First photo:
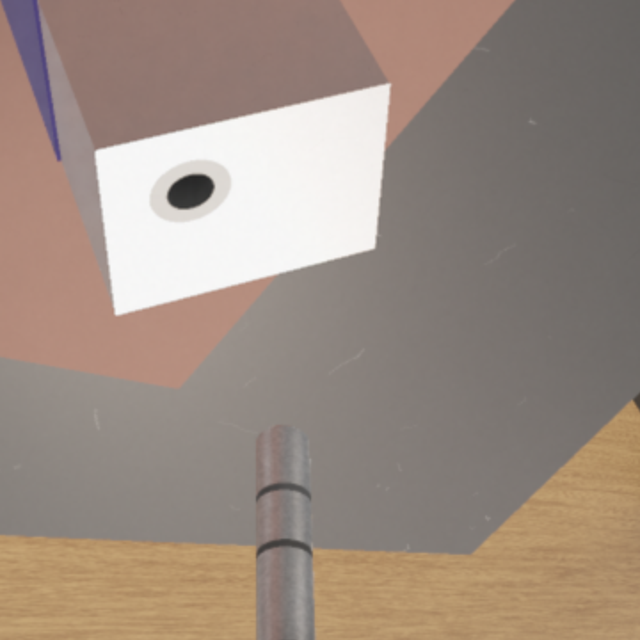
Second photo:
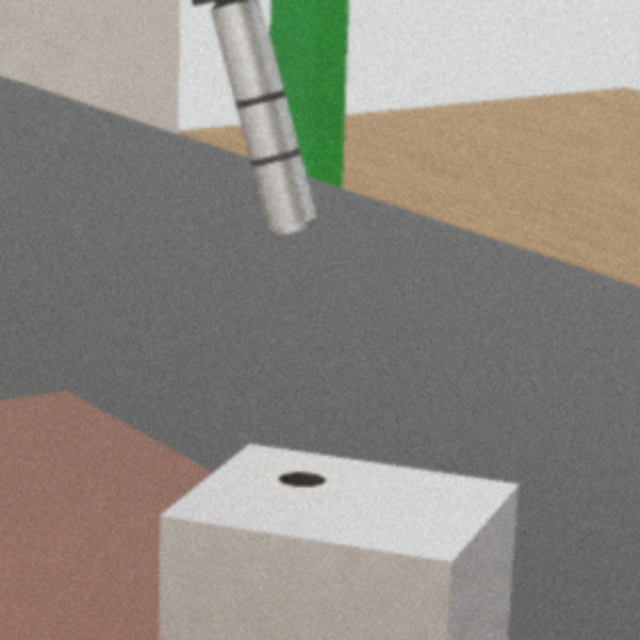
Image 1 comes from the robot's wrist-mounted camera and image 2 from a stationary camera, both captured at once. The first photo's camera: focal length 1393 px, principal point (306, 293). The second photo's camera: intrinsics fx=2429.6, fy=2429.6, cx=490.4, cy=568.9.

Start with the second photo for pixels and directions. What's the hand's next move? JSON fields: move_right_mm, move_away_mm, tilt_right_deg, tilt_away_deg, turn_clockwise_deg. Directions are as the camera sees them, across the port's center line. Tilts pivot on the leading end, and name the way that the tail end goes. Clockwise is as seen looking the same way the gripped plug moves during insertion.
{"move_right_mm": 2.1, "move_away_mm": 6.5, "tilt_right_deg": 17, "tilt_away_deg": -9, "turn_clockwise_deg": 0}
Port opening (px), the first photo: (190, 191)
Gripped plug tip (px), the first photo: (282, 435)
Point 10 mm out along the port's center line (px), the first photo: (213, 245)
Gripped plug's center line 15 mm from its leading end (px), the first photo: (284, 542)
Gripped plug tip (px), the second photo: (294, 230)
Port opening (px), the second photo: (302, 479)
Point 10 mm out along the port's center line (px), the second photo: (304, 409)
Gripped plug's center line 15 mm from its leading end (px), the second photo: (264, 114)
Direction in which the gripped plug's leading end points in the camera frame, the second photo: [0.24, 0.94, 0.23]
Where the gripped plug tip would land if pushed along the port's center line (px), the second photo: (286, 495)
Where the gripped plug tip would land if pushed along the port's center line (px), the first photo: (193, 226)
